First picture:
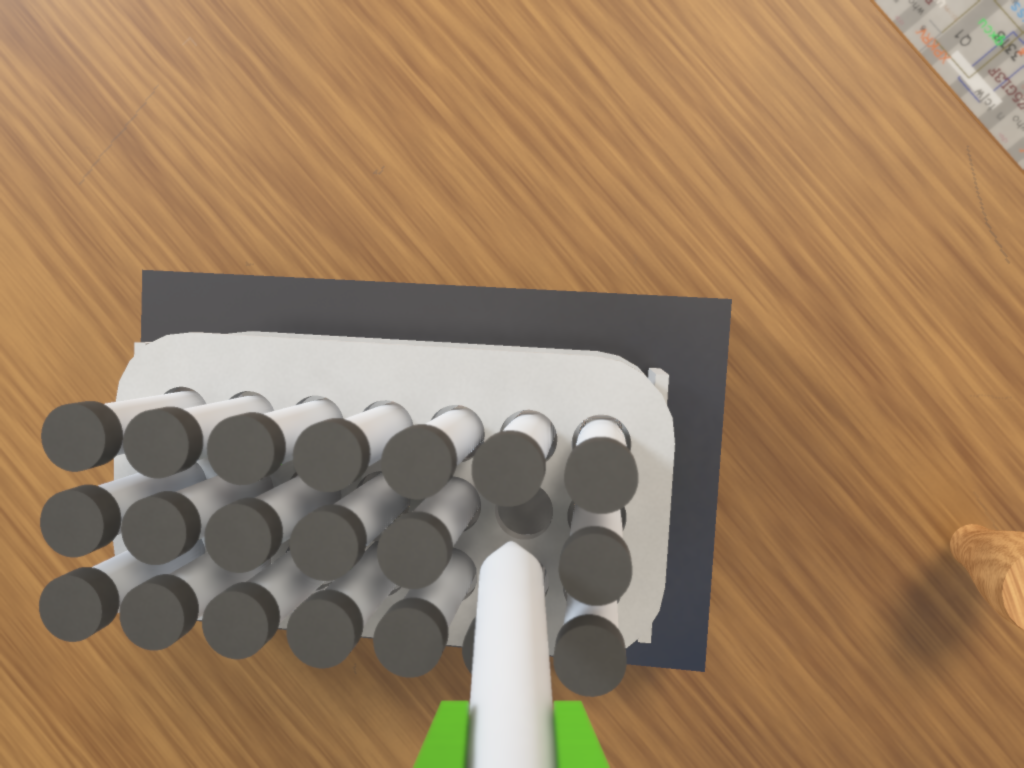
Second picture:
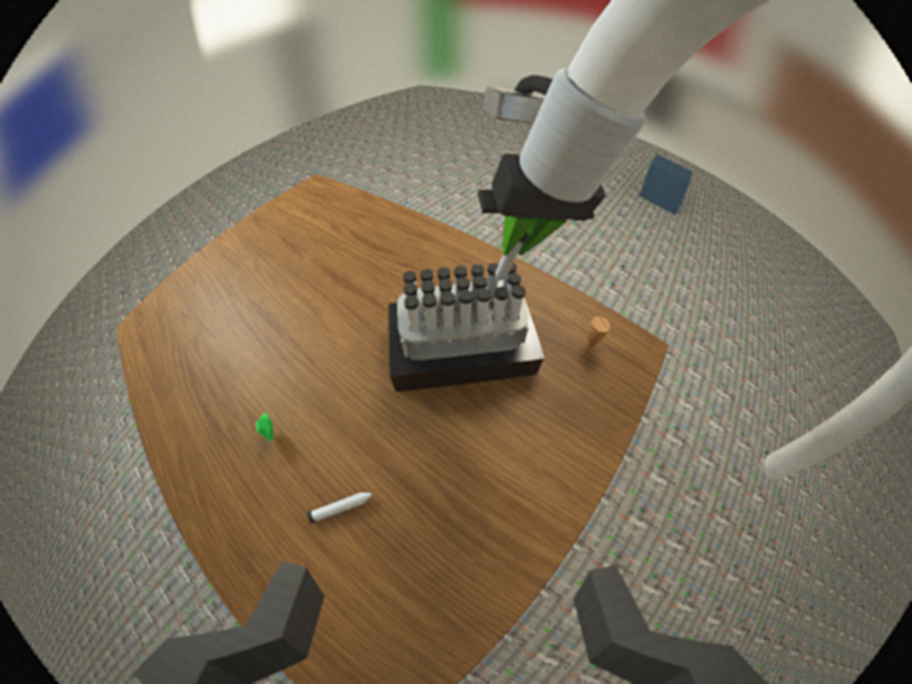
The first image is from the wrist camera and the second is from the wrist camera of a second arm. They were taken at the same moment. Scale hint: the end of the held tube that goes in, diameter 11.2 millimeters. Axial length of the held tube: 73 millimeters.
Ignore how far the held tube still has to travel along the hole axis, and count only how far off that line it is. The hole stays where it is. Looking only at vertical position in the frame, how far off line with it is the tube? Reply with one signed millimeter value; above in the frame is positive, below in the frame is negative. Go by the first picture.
+2 mm
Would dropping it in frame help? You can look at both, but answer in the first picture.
Yes
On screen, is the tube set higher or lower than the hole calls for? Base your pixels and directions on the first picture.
higher
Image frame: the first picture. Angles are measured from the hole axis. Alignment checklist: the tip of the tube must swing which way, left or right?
right
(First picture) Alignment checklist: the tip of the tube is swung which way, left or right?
left
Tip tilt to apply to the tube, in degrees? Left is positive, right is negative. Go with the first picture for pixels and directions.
-6°
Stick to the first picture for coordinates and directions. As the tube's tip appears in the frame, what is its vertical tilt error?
Tip tilted up
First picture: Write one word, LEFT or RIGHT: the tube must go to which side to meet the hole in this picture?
LEFT
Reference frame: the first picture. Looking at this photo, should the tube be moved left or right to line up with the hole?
It should be moved left.
